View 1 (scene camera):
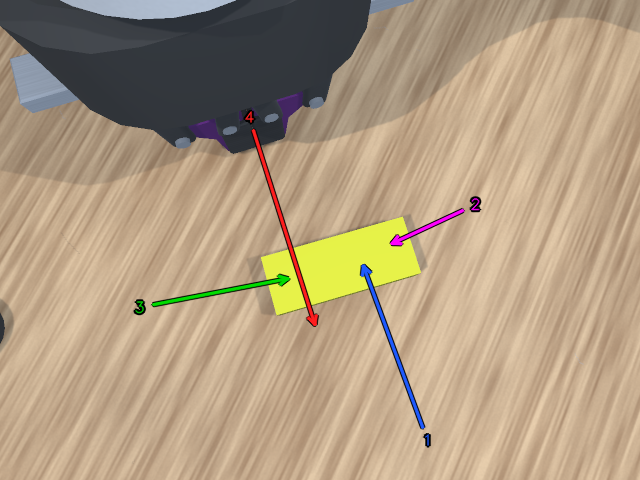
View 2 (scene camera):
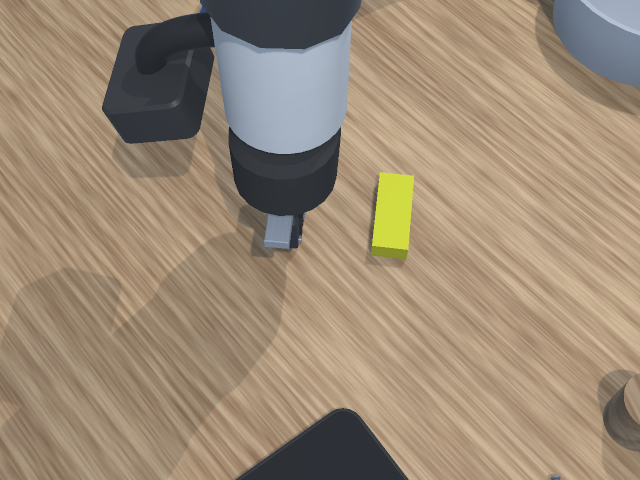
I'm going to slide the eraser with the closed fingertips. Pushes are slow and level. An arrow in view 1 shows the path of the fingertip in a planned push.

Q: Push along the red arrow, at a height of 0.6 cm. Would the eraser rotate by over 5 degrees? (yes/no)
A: yes
